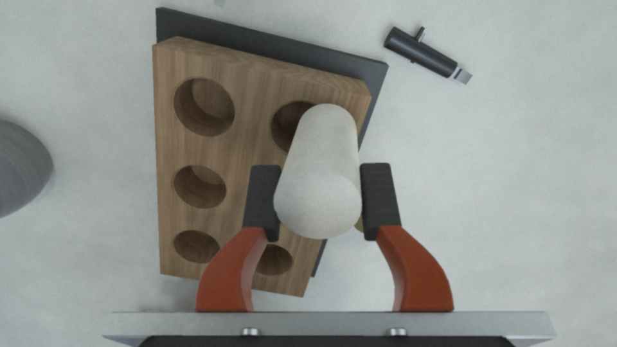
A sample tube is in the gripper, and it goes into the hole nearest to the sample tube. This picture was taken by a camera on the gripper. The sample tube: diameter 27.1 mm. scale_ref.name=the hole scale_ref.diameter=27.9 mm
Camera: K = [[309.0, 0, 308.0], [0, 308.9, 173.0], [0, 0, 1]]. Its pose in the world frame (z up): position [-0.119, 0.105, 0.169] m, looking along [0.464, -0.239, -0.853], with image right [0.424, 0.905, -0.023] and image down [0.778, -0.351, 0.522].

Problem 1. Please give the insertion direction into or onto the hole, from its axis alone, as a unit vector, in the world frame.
[0.00, 0.00, -1.00]
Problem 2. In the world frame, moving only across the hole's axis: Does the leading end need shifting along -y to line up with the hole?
yes
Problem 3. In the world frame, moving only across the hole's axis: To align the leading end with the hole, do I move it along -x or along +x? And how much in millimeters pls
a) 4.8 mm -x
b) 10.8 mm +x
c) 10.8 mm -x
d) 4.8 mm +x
a
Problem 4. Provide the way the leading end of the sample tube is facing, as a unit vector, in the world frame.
[0.04, 0.07, -1.00]
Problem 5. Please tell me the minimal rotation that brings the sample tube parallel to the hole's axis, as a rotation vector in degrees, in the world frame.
[-4, 2, 0]
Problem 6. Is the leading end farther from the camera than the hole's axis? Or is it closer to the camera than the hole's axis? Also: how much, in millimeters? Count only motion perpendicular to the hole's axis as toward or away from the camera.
0.7 mm closer
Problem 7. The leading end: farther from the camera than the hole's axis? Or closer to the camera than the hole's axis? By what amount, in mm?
0.7 mm closer
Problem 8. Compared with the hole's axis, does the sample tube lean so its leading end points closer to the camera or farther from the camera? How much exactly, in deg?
0°
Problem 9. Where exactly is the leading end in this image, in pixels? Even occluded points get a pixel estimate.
(326, 131)
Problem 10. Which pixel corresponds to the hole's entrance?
(300, 131)
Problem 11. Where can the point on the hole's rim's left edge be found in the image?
(270, 130)
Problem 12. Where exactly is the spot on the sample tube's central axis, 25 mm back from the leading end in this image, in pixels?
(323, 156)
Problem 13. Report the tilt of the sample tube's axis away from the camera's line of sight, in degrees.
24
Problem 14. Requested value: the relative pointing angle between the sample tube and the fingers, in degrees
22
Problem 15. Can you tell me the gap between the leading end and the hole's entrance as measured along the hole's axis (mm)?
1.3
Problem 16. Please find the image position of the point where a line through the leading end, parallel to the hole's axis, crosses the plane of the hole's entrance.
(326, 130)
